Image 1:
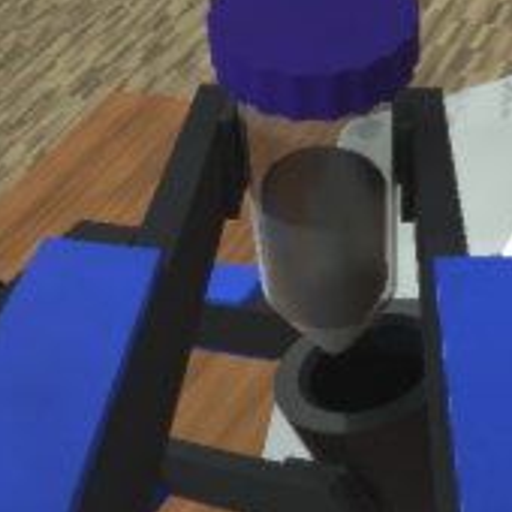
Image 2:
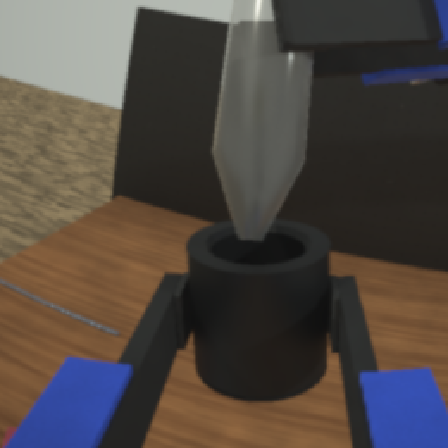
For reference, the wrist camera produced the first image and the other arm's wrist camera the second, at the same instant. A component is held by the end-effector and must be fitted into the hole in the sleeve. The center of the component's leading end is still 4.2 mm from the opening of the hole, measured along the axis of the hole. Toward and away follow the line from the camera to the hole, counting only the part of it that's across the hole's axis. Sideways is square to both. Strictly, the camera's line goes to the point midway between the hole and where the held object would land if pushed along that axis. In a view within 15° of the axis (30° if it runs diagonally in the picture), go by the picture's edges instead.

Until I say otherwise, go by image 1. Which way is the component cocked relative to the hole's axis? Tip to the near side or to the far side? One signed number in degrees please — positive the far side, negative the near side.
21
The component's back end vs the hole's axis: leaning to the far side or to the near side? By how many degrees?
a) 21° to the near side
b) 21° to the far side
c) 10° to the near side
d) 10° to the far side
a
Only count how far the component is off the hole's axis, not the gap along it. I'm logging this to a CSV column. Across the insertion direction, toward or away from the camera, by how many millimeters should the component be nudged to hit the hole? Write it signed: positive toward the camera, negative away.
6.9
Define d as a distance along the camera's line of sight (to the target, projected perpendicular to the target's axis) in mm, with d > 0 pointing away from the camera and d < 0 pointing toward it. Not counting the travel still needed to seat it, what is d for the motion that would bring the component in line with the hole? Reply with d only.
-6.9
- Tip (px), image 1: (334, 341)
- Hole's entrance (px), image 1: (367, 361)
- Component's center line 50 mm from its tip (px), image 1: (324, 202)
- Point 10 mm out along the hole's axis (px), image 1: (350, 331)
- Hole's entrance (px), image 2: (258, 242)
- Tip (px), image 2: (250, 239)
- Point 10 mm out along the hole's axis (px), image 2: (257, 213)
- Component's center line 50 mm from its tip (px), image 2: (266, 81)
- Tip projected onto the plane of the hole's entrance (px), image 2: (250, 252)
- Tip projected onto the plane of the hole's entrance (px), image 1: (341, 353)
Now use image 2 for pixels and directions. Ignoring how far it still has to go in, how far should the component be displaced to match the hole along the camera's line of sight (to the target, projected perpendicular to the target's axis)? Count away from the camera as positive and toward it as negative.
+7.6 mm
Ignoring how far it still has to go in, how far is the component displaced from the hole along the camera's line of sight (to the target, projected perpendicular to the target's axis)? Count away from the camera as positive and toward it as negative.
-7.6 mm
